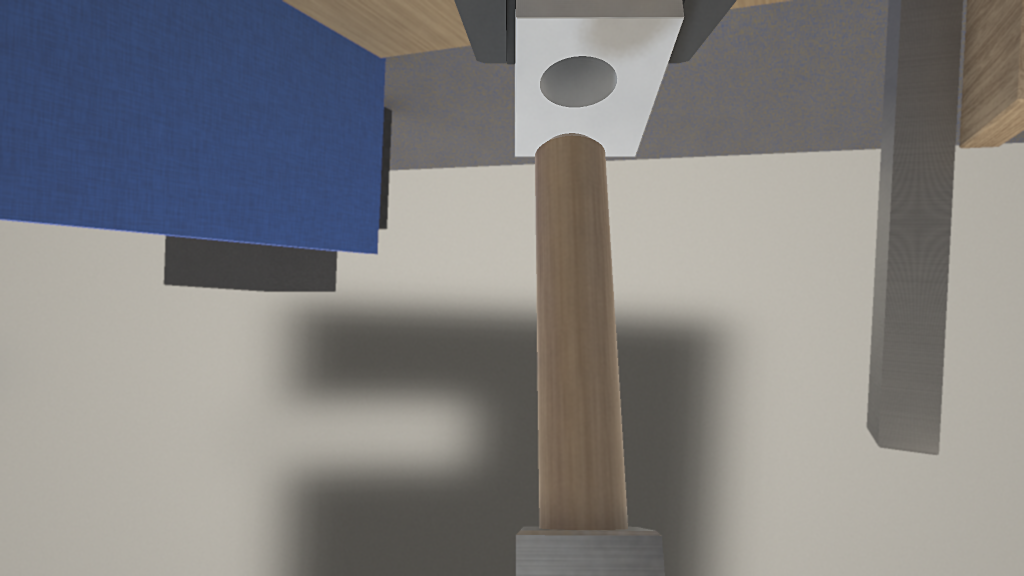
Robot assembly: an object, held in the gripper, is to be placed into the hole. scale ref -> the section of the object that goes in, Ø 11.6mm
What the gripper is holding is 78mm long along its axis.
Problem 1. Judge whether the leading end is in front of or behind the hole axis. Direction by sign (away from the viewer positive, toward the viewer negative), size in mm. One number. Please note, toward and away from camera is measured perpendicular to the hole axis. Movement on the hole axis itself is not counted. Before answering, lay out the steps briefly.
Leading end at (569, 148), hole at (578, 83)
Gap along the axis ≈ 11.0 mm
Pushed straight in, it lands at (567, 93)
Its miss has a component of 9.1 px away from the viewer
Scale that way ≈ 3.86 px/mm
Offset = 9.1 / 3.86 = 2.4 mm
So: +2.4
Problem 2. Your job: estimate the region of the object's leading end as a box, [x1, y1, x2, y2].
[544, 133, 595, 161]
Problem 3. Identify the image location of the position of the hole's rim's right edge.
(617, 80)
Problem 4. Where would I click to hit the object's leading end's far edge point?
(570, 161)
